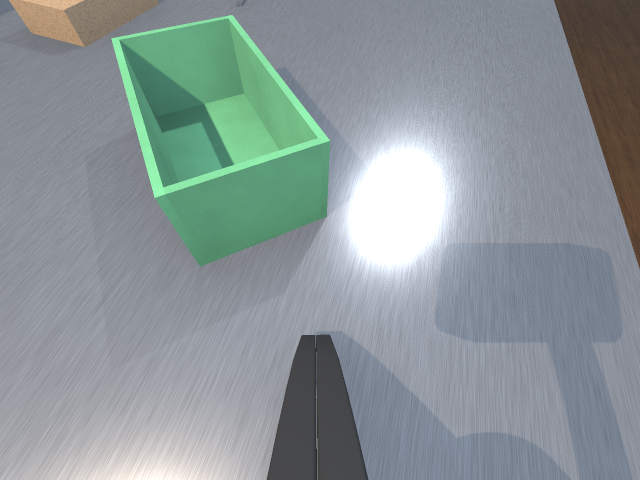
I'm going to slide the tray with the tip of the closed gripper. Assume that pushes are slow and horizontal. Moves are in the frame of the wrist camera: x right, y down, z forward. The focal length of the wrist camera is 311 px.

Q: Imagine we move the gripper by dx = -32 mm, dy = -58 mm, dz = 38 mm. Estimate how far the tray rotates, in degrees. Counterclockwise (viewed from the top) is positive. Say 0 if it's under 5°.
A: 0
